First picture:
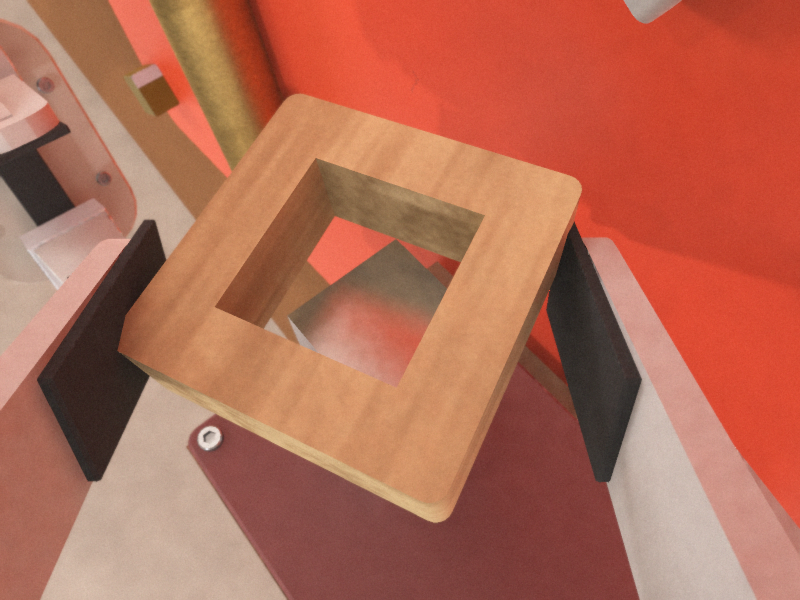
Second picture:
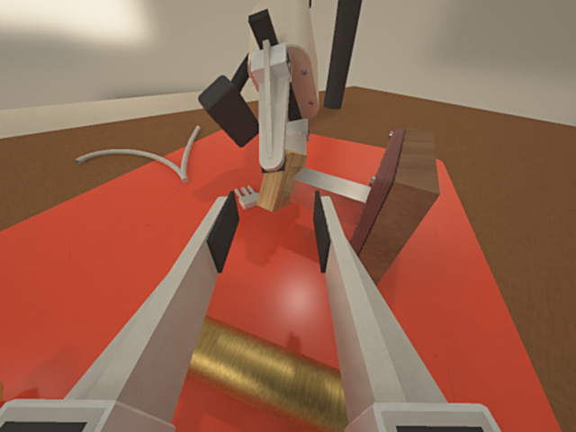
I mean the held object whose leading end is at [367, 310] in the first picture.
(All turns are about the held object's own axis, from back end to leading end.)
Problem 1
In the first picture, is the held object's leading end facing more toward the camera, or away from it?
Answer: away
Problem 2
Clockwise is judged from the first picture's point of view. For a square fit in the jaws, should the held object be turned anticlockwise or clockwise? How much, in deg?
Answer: anticlockwise, 26 degrees
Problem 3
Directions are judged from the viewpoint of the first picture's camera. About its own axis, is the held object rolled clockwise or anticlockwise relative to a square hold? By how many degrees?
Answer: clockwise, 26 degrees
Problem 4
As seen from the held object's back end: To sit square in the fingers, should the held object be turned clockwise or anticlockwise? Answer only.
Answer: anticlockwise
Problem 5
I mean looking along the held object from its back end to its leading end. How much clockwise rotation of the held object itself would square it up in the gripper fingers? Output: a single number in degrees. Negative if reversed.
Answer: -26
